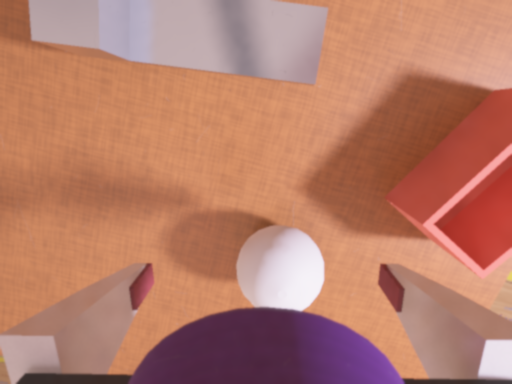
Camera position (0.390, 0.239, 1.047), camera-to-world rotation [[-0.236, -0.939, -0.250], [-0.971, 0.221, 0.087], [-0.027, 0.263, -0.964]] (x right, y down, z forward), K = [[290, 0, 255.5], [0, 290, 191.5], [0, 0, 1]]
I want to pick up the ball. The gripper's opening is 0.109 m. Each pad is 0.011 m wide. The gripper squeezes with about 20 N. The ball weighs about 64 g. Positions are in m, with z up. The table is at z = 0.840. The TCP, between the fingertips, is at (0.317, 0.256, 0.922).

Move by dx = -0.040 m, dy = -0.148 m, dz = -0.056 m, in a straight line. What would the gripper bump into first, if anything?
The tray

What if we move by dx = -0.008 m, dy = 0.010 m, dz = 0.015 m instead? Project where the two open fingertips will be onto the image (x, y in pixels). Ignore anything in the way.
(125, 309) and (370, 311)

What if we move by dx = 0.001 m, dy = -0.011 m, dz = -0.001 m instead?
(174, 265) and (399, 266)
